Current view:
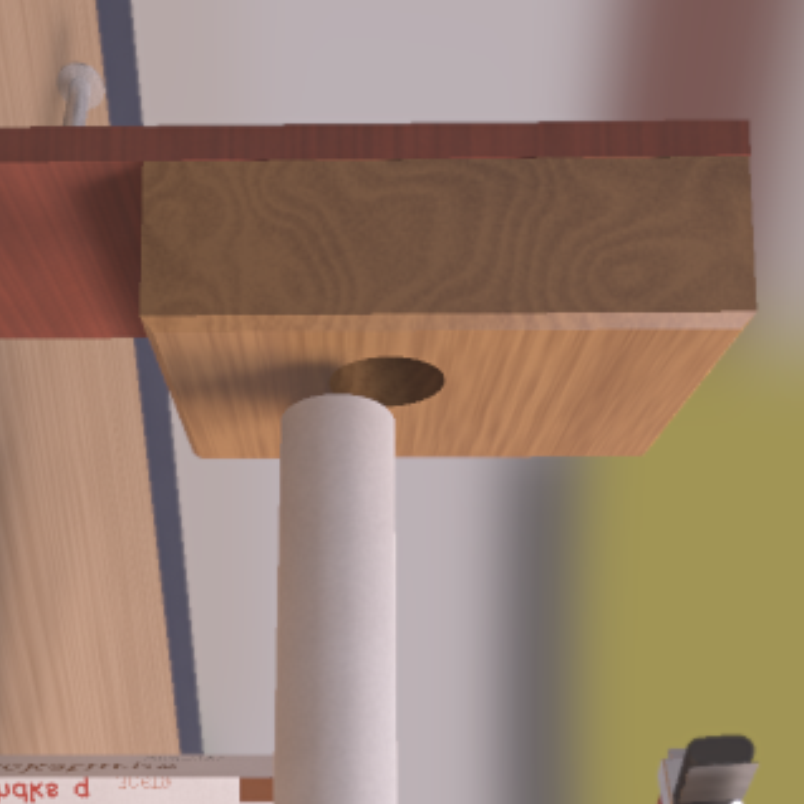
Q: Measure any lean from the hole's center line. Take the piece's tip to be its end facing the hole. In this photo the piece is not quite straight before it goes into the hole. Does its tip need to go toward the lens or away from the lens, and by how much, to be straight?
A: Toward the lens, 6°
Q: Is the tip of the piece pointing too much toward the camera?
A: No
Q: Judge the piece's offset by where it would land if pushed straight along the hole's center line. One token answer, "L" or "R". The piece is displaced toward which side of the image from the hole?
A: L
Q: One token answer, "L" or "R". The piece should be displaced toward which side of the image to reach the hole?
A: R
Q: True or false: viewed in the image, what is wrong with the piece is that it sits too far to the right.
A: False
